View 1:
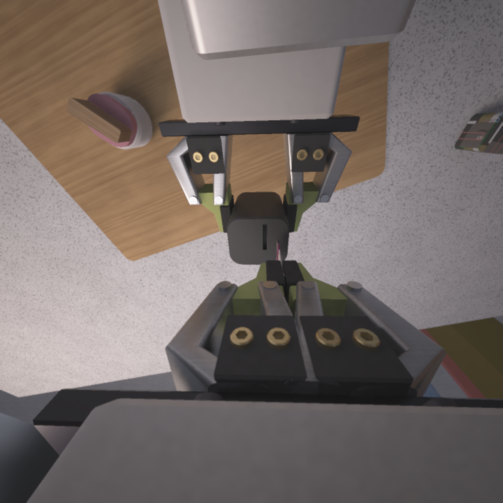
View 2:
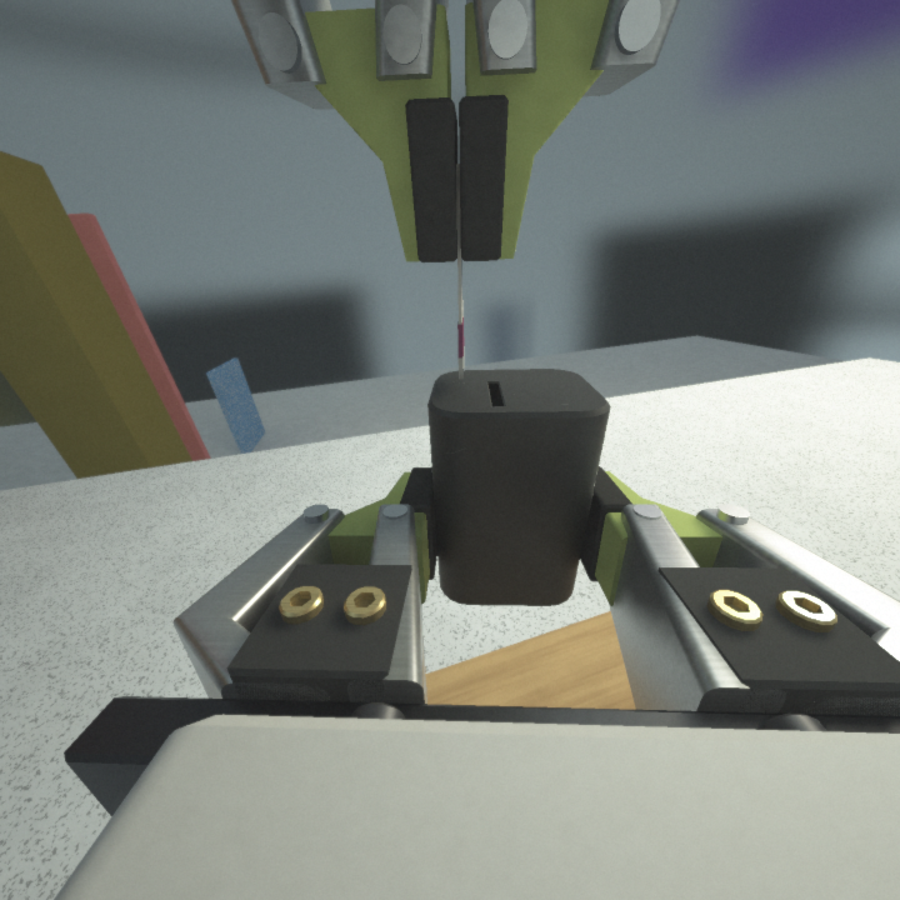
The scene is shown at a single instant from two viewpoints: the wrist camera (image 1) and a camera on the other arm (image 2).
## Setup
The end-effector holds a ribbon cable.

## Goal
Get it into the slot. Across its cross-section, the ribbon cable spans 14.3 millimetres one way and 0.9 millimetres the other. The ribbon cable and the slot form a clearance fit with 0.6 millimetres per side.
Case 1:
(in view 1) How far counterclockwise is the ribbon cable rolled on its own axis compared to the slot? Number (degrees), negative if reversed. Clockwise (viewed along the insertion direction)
0.0
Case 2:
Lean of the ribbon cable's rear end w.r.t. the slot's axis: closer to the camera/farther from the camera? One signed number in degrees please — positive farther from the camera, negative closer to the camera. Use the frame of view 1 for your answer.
0.4
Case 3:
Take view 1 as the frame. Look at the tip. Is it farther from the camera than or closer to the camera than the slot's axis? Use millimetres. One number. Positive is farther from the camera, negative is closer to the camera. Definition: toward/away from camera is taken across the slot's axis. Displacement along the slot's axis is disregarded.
7.6
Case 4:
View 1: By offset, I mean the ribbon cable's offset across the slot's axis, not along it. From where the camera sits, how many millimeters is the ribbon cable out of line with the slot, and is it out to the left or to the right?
6.0 mm, to the right
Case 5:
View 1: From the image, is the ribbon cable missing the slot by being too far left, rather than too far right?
No
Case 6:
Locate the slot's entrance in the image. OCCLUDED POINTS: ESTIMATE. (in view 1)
[265, 237]
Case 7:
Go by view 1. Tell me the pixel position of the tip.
[277, 251]
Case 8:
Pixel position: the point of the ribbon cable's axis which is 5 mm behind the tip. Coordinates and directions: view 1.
[277, 256]
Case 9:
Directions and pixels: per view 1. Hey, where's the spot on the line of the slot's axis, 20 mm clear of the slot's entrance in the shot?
[266, 258]
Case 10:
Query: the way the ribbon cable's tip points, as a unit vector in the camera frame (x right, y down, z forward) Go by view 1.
[0.03, -0.56, 0.83]
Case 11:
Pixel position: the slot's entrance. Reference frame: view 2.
[495, 392]
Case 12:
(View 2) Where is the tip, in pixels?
[461, 370]
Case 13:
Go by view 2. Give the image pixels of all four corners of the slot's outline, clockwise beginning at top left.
[488, 381], [497, 381], [504, 405], [492, 406]
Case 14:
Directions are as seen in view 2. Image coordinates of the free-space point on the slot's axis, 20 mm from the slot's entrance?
[499, 278]
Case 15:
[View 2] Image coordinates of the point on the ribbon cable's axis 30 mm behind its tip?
[459, 194]
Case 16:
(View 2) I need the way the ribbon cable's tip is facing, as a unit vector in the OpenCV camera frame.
[0.02, 0.88, 0.48]
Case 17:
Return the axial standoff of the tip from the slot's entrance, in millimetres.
2.8 mm
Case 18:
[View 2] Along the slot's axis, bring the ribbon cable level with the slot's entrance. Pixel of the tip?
[461, 383]
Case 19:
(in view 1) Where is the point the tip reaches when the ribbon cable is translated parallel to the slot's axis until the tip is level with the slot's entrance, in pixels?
[276, 248]
